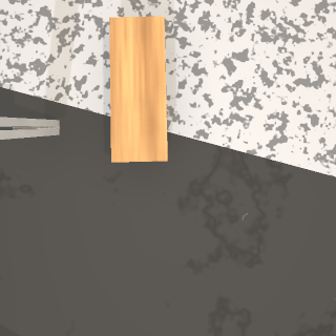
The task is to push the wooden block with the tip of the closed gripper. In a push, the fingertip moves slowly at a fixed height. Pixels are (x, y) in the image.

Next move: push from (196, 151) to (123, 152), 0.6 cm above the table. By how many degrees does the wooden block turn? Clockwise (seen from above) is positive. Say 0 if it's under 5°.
33

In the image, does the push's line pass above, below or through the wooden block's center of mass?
Below it

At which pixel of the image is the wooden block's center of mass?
(140, 90)

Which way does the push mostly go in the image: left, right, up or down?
left
